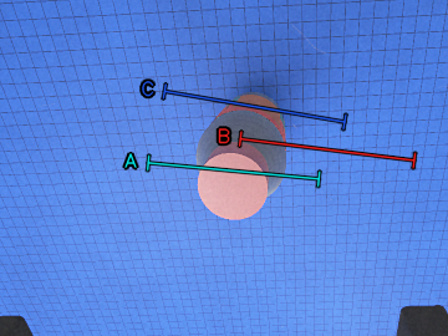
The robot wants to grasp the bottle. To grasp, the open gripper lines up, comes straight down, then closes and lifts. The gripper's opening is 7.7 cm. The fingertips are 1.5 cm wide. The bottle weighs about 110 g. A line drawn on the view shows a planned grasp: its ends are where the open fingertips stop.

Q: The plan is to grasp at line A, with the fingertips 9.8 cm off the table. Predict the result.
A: It's held firmly, and lifts cleanly.
